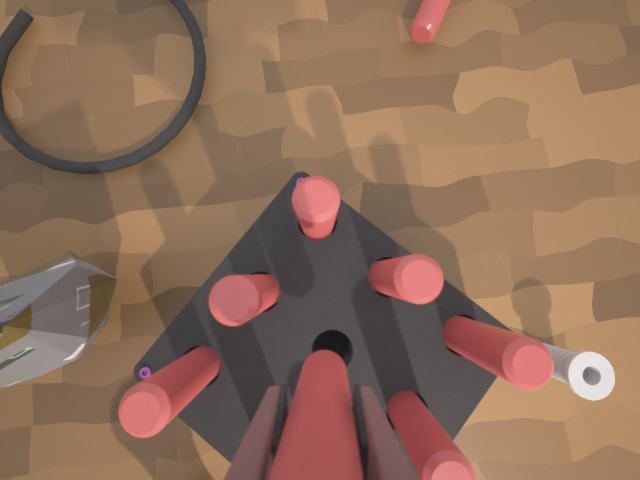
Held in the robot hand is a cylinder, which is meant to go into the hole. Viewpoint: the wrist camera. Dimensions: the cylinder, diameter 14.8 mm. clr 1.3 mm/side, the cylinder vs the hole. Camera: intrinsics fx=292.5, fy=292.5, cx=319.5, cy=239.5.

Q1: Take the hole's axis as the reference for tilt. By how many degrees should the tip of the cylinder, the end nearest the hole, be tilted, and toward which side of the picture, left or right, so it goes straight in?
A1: 2° to the left
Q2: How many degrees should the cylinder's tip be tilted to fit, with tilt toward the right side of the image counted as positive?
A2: -2°
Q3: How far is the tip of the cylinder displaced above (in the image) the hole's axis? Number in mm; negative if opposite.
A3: -1
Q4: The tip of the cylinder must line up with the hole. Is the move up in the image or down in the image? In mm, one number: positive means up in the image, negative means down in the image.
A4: 1
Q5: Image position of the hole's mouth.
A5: (332,350)
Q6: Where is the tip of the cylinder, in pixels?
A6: (324,371)
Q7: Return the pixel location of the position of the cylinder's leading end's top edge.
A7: (324,353)
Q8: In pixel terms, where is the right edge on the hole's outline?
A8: (352,350)
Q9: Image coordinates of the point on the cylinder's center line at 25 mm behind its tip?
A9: (322,403)
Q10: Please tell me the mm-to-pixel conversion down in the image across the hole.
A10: 2.5
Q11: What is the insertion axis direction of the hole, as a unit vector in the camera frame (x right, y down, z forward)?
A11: [0.00, 0.11, 0.99]
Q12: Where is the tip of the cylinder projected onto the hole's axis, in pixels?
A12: (335,369)
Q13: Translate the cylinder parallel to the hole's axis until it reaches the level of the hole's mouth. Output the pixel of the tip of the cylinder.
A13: (323,352)
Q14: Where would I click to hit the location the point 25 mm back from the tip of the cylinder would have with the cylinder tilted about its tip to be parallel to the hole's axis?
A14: (325,403)
